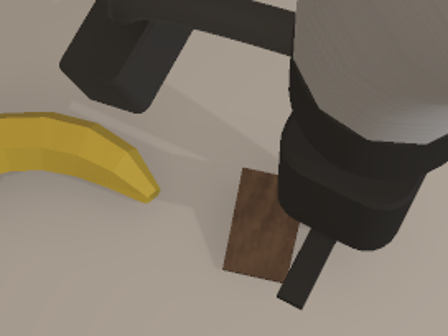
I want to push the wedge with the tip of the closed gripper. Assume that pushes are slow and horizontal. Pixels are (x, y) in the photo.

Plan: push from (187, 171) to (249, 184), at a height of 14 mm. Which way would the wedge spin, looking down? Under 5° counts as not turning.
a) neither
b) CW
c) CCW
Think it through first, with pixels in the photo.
In the photo, it goes mostly right.
The center of mass is at (267, 216).
The push's line passes above the center of mass.
Pushing right, above the center of mass, turns it clockwise.
Answer: b
